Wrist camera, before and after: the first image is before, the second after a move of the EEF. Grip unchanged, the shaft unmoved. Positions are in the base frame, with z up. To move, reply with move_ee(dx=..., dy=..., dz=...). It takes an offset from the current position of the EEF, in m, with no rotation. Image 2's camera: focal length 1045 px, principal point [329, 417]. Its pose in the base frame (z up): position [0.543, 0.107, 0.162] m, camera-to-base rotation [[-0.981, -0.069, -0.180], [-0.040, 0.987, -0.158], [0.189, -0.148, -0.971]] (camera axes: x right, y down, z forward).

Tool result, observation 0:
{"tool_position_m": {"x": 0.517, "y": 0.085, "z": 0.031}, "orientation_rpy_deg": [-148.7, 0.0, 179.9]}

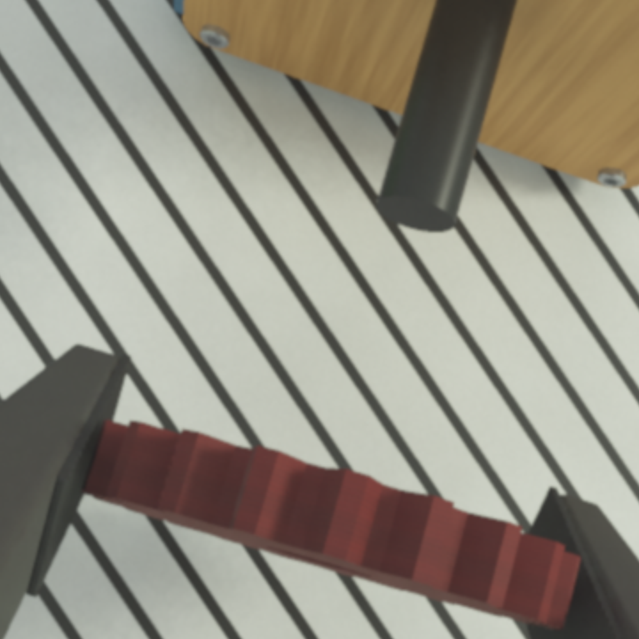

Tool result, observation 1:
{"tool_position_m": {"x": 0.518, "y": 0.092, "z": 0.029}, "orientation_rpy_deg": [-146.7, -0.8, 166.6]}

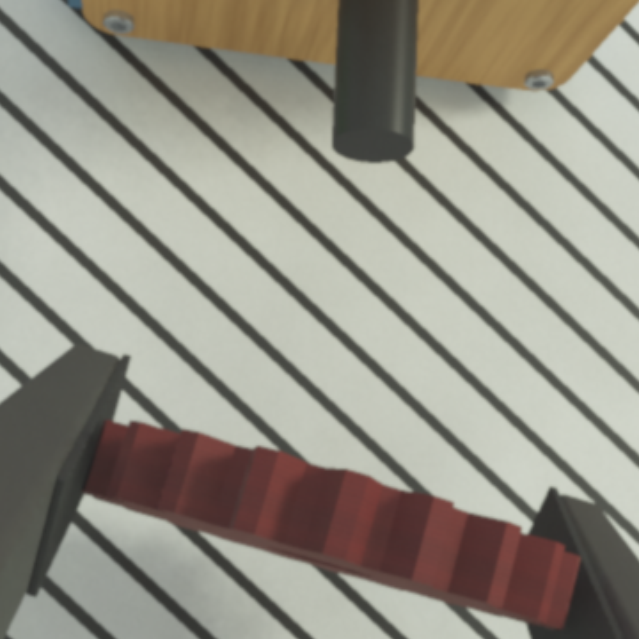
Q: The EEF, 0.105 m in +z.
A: move_ee(dx=0.000, dy=0.000, dz=0.105)

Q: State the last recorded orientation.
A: [-146.7, -0.8, 166.6]
